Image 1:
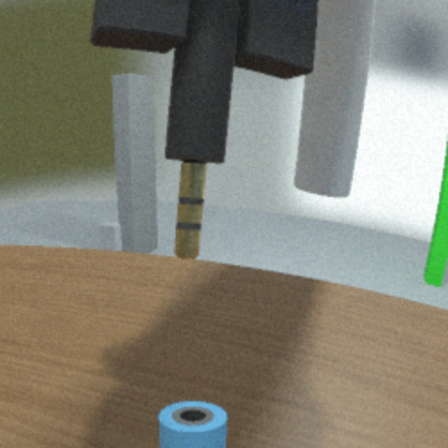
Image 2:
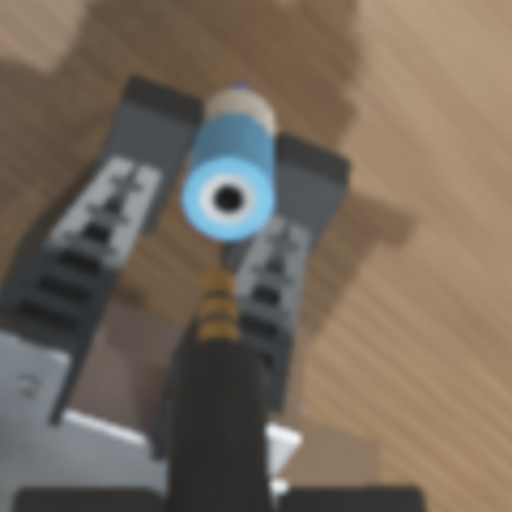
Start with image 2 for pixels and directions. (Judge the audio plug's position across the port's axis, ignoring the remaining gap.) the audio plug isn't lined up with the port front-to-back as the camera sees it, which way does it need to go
back, away from the camera

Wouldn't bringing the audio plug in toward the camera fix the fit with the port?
No

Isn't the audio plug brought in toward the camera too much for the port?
Yes

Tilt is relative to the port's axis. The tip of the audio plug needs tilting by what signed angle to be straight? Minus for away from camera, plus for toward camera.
-5°

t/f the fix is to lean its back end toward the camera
true

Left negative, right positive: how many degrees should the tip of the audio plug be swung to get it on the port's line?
4°

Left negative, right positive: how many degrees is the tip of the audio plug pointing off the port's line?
-4°

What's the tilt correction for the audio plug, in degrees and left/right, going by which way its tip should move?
4° right
